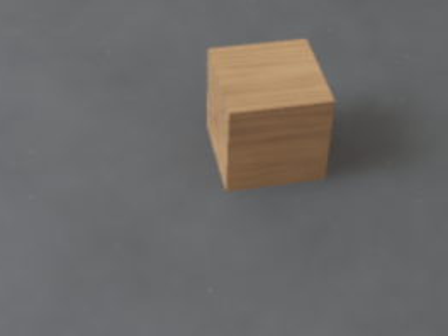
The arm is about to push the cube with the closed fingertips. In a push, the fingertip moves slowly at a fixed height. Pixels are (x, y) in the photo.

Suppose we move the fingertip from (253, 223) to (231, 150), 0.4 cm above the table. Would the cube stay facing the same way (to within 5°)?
No
